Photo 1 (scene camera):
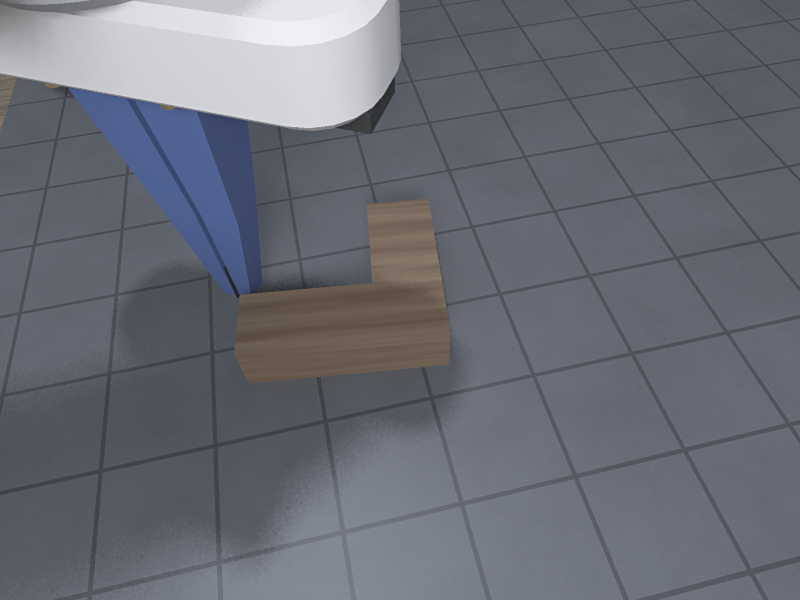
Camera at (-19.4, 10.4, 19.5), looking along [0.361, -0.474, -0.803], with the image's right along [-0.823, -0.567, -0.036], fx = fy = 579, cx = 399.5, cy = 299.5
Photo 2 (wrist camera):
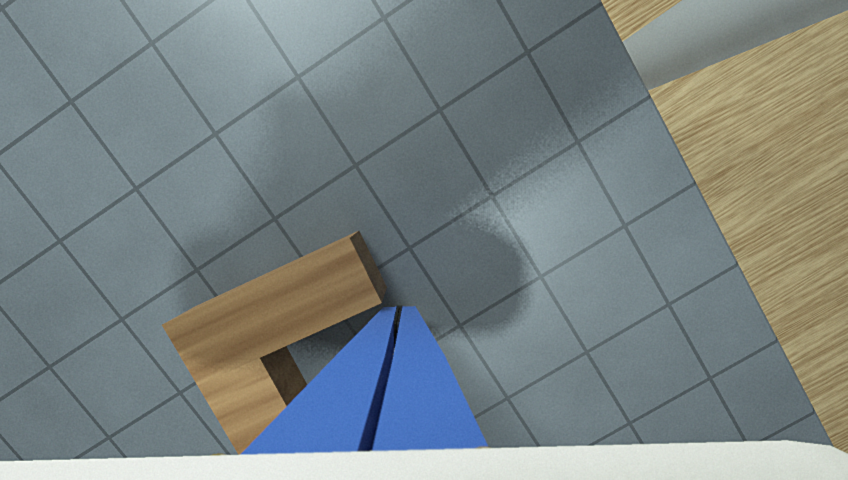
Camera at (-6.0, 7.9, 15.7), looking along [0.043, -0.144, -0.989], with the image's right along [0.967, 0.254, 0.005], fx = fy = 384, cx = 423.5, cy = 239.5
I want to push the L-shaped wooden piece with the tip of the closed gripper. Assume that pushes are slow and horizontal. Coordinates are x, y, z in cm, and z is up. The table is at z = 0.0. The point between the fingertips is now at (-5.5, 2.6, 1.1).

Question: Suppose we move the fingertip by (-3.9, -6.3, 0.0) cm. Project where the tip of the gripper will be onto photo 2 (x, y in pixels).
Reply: (273, 434)

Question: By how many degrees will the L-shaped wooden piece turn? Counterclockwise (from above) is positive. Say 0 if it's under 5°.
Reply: -25
